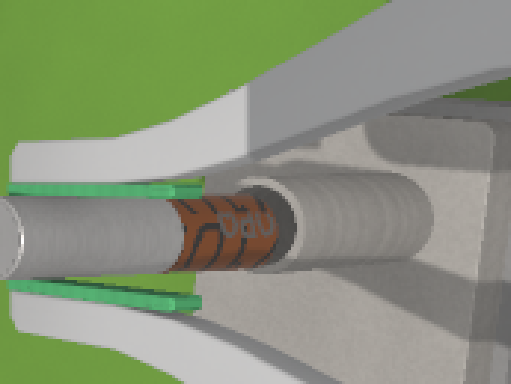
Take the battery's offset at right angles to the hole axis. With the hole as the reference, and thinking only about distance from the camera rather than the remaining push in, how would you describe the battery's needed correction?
Further from the camera
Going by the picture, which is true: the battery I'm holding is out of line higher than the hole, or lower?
lower
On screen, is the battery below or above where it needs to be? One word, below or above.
below
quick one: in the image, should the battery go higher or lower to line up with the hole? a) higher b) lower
a
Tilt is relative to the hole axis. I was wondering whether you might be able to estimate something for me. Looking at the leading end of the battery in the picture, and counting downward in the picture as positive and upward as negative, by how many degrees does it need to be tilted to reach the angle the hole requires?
-2°
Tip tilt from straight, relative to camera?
2° toward the camera.
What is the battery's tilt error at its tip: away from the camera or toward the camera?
The tip is off by 2° toward the camera.
